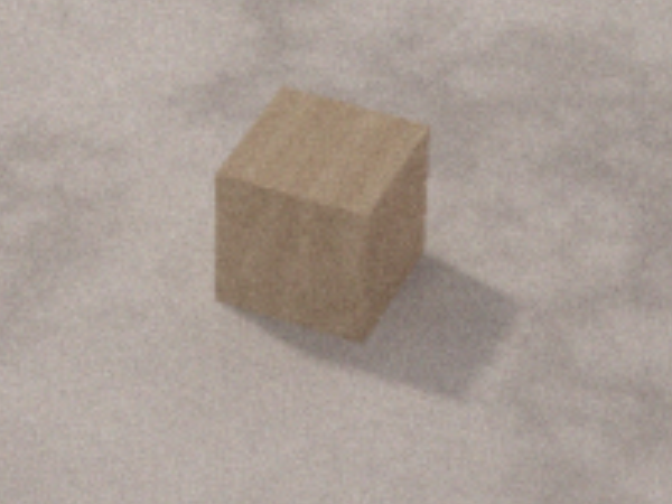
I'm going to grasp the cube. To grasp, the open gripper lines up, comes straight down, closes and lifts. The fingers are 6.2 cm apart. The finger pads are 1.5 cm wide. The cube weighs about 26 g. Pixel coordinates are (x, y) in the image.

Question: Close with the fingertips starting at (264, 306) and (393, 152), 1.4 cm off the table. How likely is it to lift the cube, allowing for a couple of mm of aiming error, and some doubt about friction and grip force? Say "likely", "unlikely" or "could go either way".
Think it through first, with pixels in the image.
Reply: Way in: clear.
The fingers overlap it by 2.1 cm from their tips.
Width at the pads: 3.6 cm
Once gripped, the pads press on it head-on.
Weight: about 26 g
Center of mass: (322, 213), 0.2 cm horizontally from the middle of where it's gripped
The pads can hold that.
Answer: likely
